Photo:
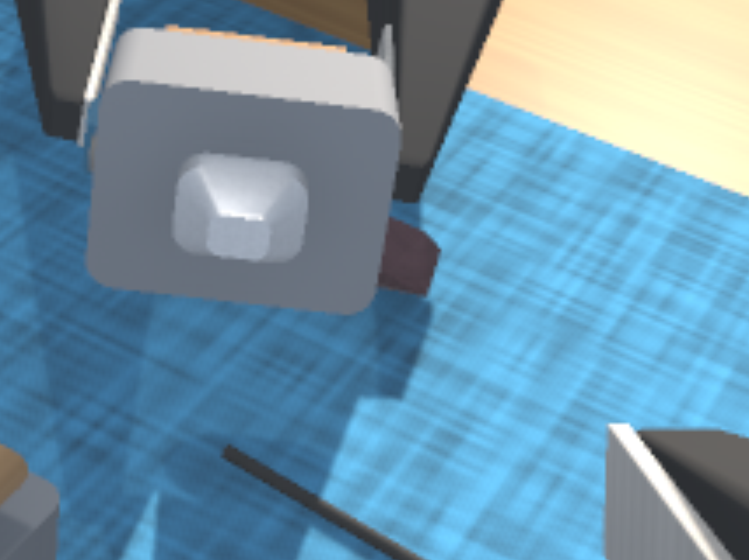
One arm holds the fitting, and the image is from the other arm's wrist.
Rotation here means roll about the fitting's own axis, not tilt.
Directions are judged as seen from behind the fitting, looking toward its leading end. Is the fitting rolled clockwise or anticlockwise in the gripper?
clockwise
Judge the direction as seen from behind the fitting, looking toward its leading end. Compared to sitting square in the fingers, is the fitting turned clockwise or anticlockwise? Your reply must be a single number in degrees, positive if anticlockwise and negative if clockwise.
-4
